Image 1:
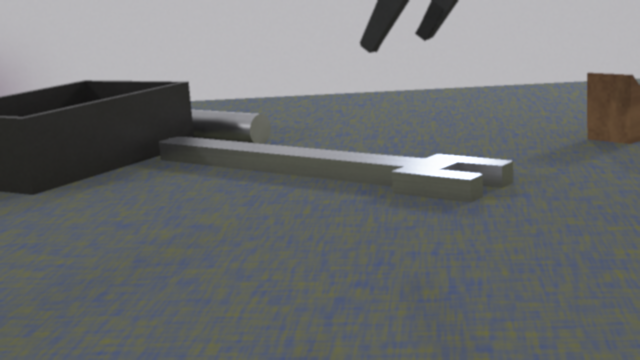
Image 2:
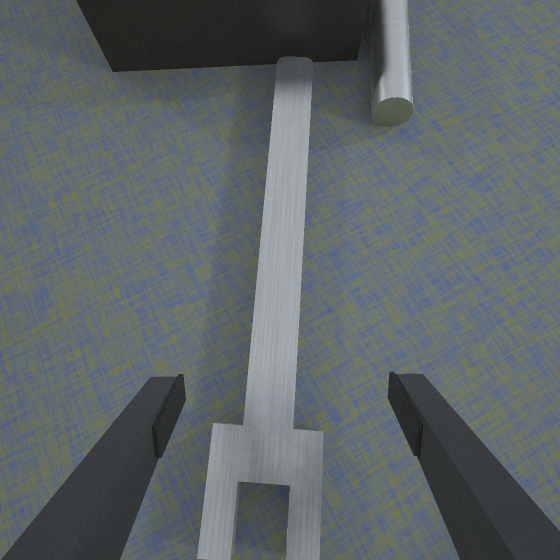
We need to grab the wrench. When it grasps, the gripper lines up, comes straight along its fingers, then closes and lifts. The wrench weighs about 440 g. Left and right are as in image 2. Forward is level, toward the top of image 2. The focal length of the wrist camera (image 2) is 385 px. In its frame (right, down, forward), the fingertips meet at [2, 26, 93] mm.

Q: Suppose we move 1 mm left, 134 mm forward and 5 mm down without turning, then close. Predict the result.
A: The fingers miss it, and close on air.

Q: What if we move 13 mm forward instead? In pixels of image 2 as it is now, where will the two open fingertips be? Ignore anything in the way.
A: [189, 332] and [383, 330]

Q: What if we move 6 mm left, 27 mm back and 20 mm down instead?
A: [173, 494] and [355, 493]
